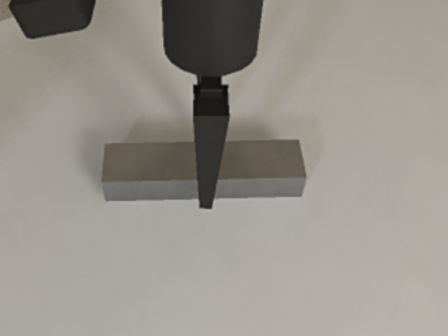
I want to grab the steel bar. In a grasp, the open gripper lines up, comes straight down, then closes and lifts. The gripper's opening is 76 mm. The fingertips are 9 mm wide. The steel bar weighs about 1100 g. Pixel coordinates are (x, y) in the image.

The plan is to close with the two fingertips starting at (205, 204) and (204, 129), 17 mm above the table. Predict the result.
It's held firmly, and lifts cleanly.
